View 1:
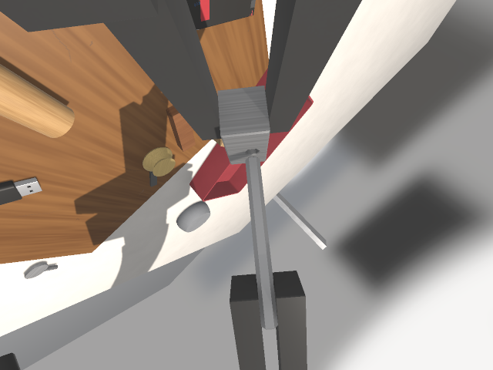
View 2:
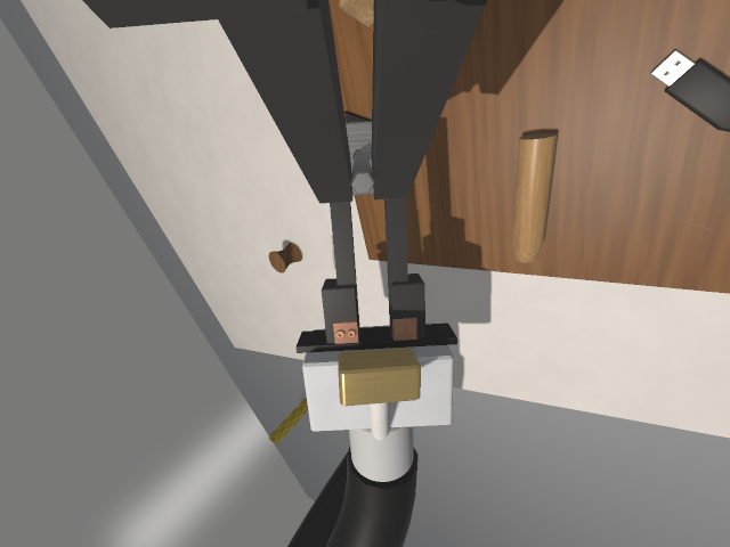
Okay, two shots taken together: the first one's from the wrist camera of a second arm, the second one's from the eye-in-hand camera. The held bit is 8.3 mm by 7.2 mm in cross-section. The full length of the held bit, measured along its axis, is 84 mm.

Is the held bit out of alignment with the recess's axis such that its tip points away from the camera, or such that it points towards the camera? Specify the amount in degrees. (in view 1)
0°
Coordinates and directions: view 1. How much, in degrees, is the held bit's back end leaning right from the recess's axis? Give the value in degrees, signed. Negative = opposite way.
0
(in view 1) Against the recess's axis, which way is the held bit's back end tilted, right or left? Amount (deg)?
0°
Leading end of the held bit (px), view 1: (252, 158)
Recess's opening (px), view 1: (252, 152)
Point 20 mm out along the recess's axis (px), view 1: (255, 186)
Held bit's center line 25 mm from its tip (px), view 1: (256, 202)
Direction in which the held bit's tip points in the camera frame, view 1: [-0.09, -0.97, 0.24]
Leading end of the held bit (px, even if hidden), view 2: (361, 157)
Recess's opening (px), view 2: (360, 156)
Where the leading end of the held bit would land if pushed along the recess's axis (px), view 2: (360, 156)
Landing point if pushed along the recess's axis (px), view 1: (251, 152)
